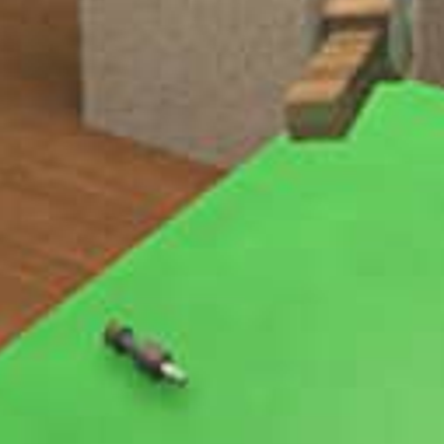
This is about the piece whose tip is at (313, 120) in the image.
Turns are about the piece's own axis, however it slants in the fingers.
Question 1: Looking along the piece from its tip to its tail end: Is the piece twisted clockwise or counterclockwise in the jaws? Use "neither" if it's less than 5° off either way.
Counterclockwise

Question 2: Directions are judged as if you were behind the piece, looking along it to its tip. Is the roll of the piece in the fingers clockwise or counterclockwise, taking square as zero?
Clockwise

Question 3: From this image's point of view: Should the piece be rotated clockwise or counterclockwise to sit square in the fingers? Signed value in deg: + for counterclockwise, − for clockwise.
-11
